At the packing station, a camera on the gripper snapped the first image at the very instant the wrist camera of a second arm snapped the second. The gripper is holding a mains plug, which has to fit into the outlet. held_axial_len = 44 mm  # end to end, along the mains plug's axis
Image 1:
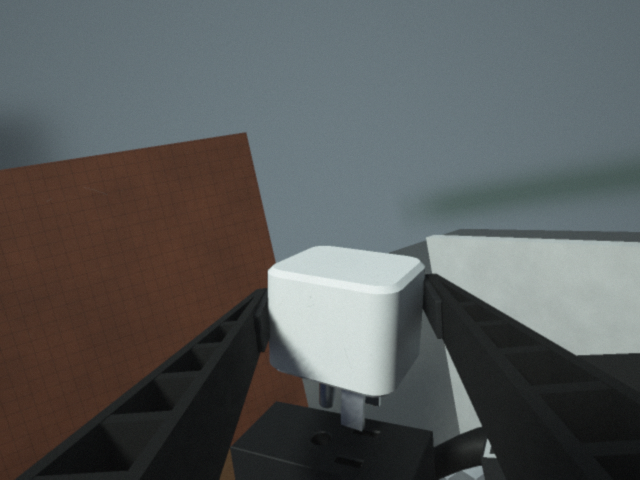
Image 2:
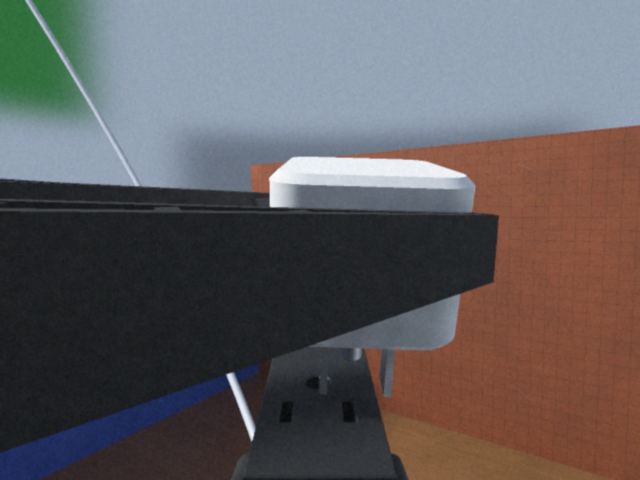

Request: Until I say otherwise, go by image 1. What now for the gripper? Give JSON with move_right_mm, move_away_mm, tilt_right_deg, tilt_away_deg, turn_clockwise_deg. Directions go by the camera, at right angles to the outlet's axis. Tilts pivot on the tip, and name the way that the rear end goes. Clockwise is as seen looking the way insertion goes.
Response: {"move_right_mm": -2.4, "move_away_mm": -7.3, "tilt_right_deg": -6, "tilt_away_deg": 2, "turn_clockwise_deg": -1}

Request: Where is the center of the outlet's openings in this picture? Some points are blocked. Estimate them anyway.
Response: (339, 442)

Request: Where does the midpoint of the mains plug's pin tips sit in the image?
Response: (345, 410)

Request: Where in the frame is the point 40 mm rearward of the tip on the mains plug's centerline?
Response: (347, 278)

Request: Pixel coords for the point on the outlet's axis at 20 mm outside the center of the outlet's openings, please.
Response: (332, 376)

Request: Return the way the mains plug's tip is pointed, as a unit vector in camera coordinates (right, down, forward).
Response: [-0.01, 0.97, 0.23]

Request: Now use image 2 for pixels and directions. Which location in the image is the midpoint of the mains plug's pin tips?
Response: (352, 371)

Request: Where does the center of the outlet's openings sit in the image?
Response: (317, 395)

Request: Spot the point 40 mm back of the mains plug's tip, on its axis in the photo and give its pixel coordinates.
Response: (363, 189)

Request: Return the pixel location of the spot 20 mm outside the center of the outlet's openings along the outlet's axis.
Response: (317, 307)

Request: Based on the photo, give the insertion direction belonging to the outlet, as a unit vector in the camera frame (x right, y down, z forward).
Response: [0.00, 0.99, 0.17]

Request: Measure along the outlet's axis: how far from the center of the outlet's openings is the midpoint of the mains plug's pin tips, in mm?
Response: 5 mm

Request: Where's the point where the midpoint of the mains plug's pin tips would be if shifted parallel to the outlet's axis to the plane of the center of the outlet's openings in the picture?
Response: (352, 392)

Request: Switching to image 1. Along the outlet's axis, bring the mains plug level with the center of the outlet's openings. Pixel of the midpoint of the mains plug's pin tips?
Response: (346, 425)
